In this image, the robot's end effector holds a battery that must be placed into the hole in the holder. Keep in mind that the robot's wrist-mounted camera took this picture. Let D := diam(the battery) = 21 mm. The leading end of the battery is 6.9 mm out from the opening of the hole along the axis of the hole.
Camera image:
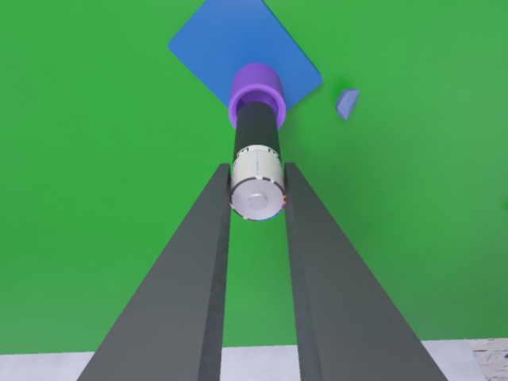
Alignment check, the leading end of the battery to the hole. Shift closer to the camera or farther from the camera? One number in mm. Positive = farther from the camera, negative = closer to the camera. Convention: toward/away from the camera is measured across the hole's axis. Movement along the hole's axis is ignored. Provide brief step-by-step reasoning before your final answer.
Tip at (256, 119), hole at (257, 112)
Gap along the axis ≈ 6.9 mm
Pushed straight in, it lands at (256, 114)
Its miss has a component of 1.6 px farther from the camera
Scale that way ≈ 1.71 px/mm
Offset = 1.6 / 1.71 = 0.9 mm
Answer: -0.9
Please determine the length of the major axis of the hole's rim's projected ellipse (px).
43 px
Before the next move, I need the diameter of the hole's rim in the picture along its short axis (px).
41 px
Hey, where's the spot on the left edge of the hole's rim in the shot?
(235, 112)
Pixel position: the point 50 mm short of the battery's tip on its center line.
(257, 170)
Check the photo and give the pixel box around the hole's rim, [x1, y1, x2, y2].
[235, 91, 278, 132]
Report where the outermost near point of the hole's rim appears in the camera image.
(256, 91)
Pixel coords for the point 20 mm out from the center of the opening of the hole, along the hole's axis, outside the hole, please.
(257, 128)
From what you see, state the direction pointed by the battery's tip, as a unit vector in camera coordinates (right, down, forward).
[0.00, -0.59, 0.80]
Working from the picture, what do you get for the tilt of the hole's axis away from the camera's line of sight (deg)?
24°
